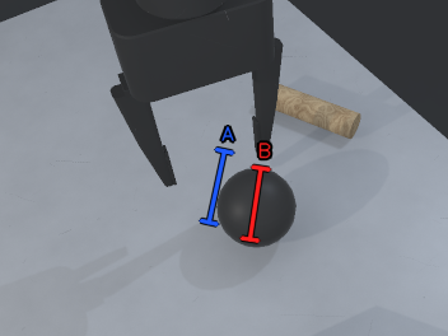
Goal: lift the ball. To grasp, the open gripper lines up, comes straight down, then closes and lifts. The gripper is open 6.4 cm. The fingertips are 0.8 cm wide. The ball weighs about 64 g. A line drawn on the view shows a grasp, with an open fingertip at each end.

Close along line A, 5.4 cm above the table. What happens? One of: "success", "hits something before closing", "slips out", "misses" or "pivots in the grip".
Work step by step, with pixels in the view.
Open fingertips: (209, 222) and (224, 151)
Way in: clear.
Between the pads: nothing. They close 0.6 cm short of it.
Answer: misses
